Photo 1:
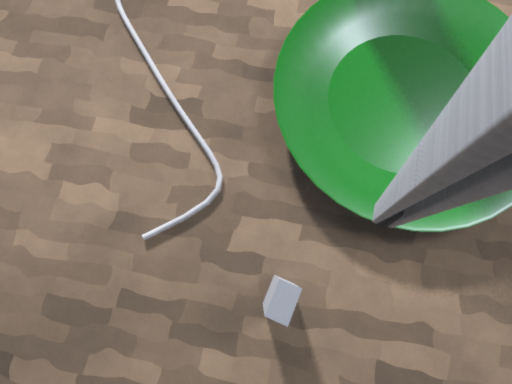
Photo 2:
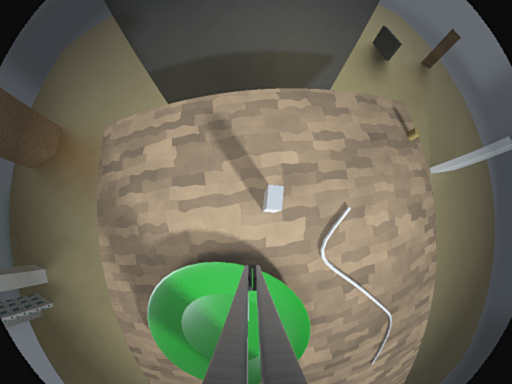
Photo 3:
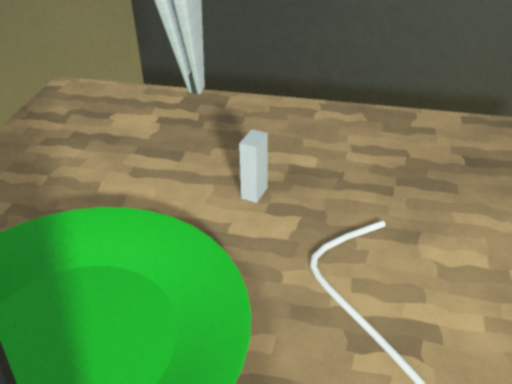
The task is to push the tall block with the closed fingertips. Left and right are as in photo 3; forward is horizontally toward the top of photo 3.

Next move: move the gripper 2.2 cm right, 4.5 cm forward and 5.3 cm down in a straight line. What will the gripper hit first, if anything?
Nothing
